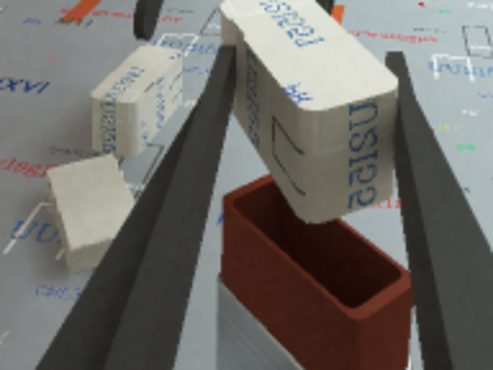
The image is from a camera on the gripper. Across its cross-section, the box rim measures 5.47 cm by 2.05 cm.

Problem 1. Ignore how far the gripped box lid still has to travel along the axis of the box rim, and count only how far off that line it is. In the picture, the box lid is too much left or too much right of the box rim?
Too much left
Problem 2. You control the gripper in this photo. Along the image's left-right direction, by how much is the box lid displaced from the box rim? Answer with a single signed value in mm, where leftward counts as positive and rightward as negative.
+3.6 mm
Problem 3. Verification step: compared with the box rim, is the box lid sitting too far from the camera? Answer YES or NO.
YES
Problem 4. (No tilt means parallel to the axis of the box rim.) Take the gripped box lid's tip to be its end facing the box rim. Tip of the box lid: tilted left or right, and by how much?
Right by 2°
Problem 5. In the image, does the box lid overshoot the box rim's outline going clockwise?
Yes.
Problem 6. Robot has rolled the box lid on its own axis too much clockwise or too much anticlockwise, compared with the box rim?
clockwise
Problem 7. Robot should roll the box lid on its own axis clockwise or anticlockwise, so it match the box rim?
anticlockwise
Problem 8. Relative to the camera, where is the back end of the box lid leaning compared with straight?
Toward the camera
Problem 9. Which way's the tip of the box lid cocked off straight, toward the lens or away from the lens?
Away
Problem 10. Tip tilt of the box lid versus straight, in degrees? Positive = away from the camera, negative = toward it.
+4°
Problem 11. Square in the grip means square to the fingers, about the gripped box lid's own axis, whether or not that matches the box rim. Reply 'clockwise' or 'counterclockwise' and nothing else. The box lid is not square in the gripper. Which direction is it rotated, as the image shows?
counterclockwise
